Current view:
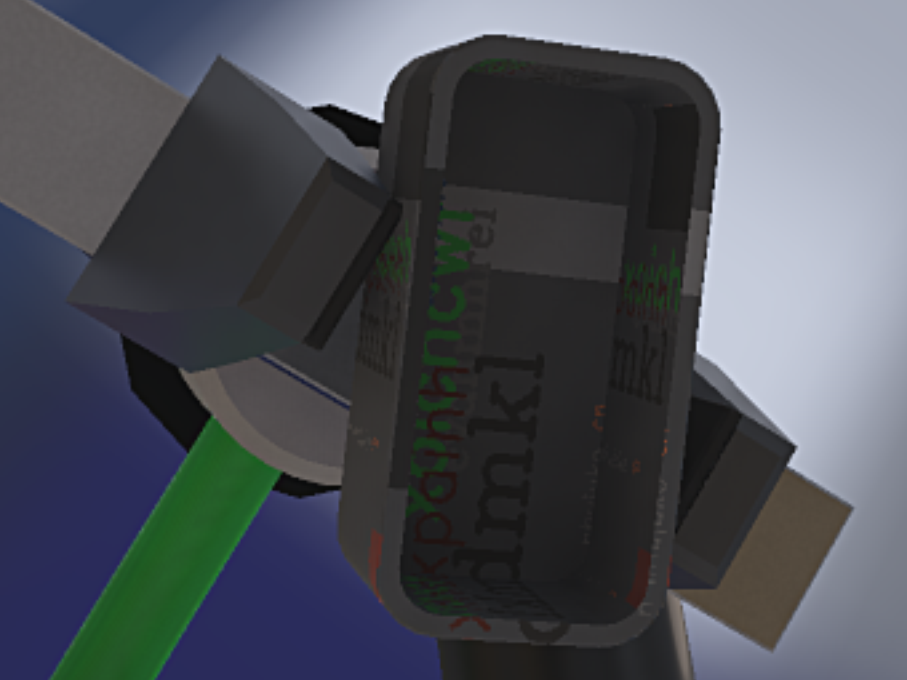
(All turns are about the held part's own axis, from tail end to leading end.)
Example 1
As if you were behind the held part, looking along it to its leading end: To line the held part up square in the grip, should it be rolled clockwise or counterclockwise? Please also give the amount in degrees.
25.0° counterclockwise
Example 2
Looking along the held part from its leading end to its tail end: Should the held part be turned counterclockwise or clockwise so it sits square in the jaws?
clockwise
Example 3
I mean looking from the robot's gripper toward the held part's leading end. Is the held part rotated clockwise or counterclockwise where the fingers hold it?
clockwise
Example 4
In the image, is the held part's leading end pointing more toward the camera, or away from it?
toward
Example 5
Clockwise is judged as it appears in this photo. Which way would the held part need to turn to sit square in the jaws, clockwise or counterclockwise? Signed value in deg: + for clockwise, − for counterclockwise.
25.0
